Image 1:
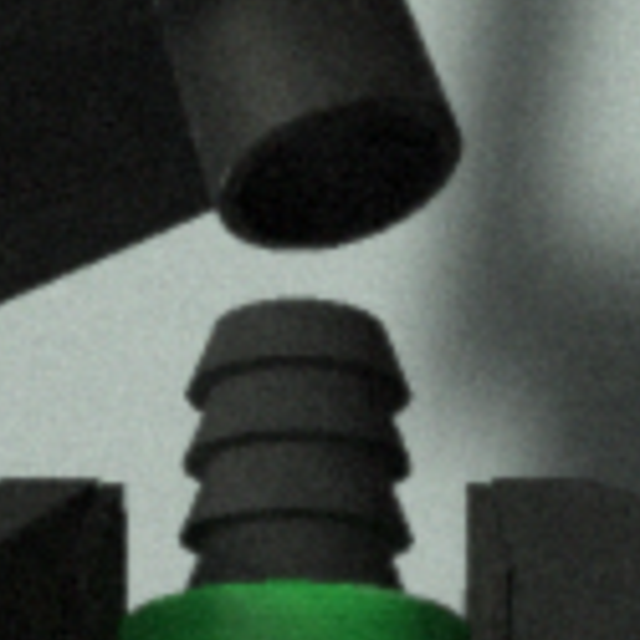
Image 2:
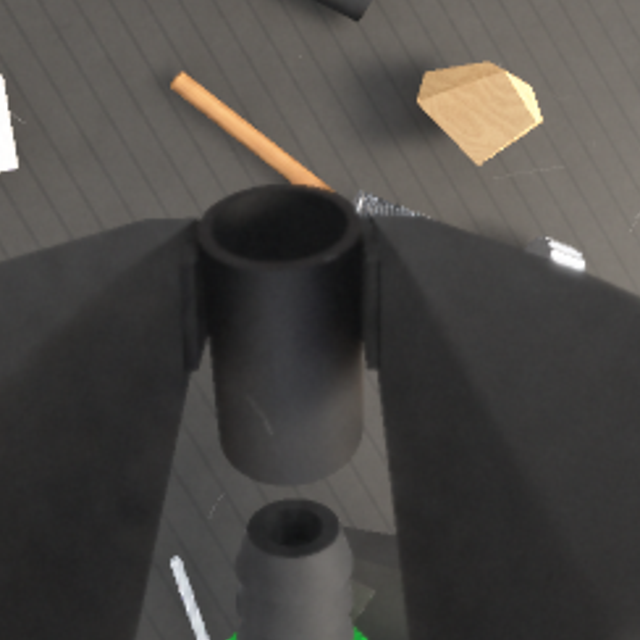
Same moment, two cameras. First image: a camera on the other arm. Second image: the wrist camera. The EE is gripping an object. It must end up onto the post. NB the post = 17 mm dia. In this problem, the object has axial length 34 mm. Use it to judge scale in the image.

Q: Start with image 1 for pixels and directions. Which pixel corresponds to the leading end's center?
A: [341, 181]
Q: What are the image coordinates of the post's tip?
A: [299, 333]
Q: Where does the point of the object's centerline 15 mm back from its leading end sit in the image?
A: [292, 41]
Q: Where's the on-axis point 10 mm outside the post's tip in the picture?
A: [301, 218]
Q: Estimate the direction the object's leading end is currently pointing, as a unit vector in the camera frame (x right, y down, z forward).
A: [0.28, 0.82, -0.49]
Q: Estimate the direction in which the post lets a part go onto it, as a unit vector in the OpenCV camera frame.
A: [0.00, 0.90, -0.44]
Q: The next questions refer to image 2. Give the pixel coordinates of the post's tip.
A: [293, 526]
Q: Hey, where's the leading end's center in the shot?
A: [291, 427]
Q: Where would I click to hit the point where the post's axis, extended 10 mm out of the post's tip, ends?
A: [292, 460]
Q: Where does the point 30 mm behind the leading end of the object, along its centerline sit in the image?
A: [281, 251]
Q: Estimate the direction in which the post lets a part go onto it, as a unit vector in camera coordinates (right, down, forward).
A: [0.01, 0.99, 0.13]
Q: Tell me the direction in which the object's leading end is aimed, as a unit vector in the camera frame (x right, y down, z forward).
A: [0.03, 0.91, 0.41]
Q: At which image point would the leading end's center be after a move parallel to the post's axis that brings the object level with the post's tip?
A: [292, 512]
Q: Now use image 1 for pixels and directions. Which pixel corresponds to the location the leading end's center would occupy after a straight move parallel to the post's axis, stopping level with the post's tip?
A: [341, 330]
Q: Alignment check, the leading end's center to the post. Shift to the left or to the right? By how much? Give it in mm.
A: left, 3.1 mm
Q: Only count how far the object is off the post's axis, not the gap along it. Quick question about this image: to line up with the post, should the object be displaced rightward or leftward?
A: It should be displaced leftward.
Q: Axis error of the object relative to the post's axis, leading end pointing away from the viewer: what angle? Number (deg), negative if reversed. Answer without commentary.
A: -5.3
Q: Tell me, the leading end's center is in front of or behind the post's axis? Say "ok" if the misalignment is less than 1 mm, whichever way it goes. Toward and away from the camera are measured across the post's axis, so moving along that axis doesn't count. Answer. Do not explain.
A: ok
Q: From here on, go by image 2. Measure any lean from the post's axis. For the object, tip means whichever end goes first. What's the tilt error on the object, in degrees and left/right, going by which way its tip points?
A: 1.7° right
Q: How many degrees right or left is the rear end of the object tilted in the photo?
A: 1.7° left.
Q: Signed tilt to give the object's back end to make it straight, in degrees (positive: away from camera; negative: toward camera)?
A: +16.9°
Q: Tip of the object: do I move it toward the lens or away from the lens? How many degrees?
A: Toward the lens, 16.9°
